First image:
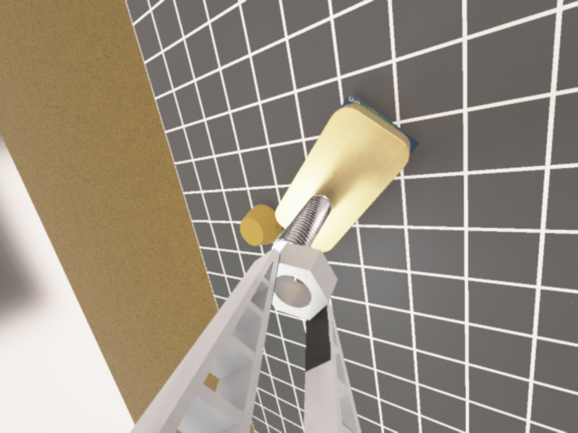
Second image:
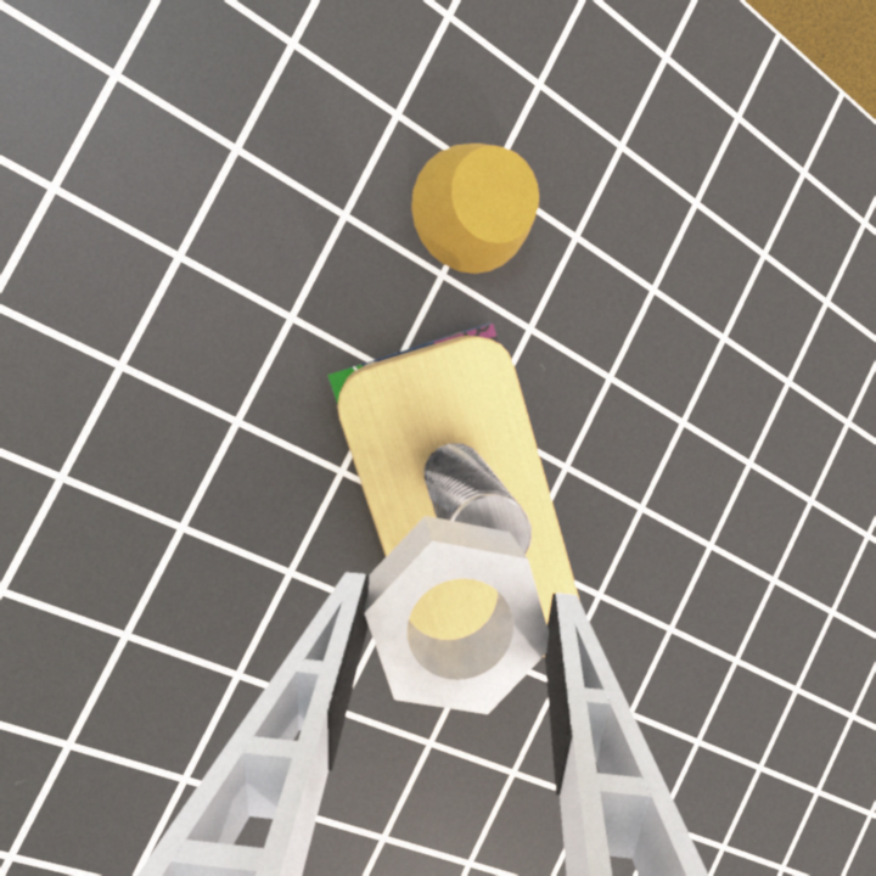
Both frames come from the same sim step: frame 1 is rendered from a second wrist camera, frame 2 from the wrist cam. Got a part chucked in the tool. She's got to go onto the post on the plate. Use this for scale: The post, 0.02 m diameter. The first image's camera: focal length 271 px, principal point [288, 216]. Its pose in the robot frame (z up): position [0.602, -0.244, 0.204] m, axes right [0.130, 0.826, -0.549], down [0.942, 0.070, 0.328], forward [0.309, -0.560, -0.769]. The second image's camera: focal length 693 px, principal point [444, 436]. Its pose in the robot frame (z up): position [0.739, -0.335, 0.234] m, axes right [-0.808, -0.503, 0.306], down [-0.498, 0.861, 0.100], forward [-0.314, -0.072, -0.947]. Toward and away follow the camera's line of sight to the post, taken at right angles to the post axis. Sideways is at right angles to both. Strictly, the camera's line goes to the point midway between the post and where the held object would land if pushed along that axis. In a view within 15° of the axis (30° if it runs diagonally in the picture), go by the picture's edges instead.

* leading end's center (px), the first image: [303, 270]
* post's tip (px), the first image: [285, 254]
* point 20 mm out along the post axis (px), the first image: [270, 276]
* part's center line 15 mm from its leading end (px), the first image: [293, 289]
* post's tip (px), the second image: [489, 536]
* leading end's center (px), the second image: [450, 594]
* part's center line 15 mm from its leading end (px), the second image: [459, 625]
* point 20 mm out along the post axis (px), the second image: [507, 567]
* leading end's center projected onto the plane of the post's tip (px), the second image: [445, 580]
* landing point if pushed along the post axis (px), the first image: [308, 260]
